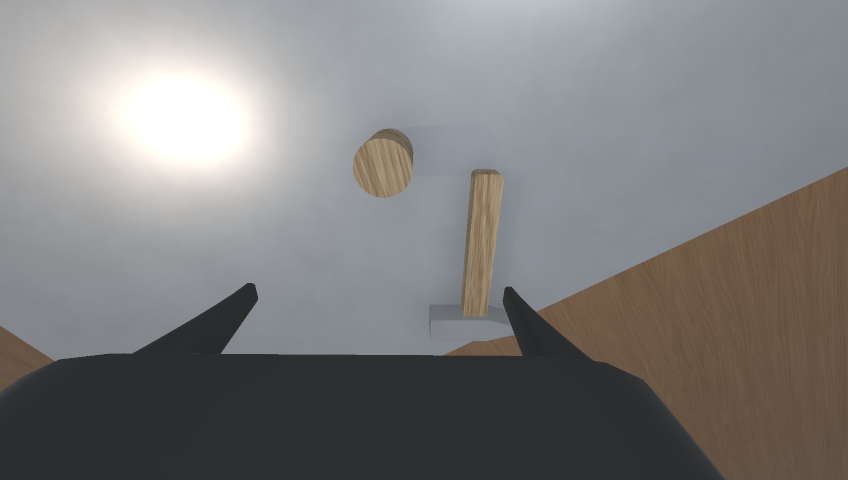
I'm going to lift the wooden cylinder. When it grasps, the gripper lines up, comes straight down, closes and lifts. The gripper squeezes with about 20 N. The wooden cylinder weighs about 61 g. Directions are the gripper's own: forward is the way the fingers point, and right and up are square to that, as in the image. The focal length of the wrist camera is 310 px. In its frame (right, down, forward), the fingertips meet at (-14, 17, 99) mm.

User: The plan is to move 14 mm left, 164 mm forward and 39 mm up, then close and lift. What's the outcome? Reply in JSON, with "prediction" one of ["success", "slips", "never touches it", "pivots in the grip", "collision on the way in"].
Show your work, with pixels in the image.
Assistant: Open fingertips: (330, 120) and (436, 123)
Their height above the table: 49 mm
Way in: clear.
Between the pads: nothing. They close 6 mm to the side of it.
Answer: {"prediction": "never touches it"}

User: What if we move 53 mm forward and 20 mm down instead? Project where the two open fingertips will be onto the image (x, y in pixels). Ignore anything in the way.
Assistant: (314, 263) and (471, 265)

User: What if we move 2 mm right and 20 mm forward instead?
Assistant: (286, 260) and (494, 263)

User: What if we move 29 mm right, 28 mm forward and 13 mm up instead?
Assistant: (361, 221) and (563, 225)

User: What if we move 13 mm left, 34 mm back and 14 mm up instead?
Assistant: (97, 332) and (494, 336)
